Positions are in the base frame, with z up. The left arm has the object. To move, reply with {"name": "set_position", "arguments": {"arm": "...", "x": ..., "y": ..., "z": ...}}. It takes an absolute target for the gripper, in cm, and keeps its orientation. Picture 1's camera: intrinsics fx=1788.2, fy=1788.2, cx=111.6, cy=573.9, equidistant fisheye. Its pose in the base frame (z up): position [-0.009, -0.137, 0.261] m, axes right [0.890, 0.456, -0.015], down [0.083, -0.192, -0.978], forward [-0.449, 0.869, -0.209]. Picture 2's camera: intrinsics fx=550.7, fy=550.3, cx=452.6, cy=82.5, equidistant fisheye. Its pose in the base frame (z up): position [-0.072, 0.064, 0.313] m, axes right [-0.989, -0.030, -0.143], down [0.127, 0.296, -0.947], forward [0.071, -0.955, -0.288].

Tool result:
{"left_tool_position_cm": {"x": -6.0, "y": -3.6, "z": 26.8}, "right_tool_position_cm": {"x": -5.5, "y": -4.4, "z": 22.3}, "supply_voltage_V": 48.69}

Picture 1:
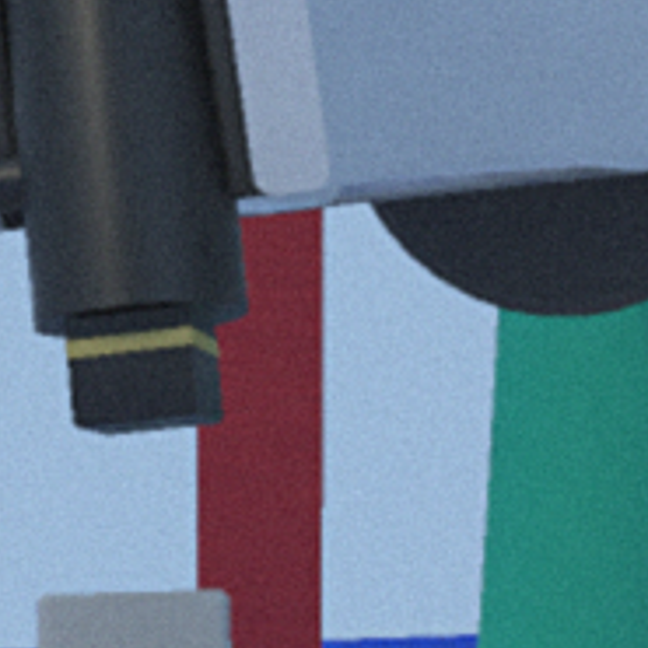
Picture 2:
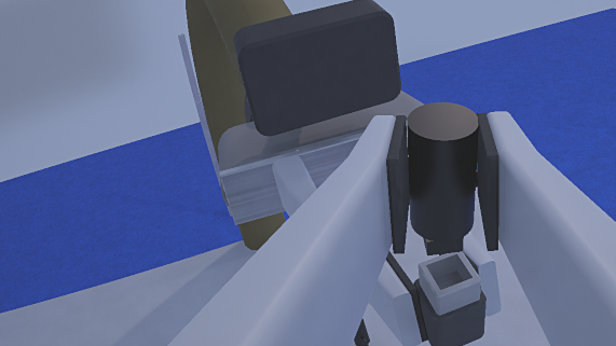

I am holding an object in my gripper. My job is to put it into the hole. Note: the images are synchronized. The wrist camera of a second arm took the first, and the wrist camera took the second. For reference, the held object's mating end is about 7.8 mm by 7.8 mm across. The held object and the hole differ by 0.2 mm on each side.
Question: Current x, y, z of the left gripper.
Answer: {"x": -6.0, "y": -3.6, "z": 26.8}

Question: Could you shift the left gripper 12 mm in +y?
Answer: {"name": "set_position", "arguments": {"arm": "left", "x": -6.0, "y": -2.4, "z": 26.8}}

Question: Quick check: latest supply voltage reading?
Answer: 48.69 V
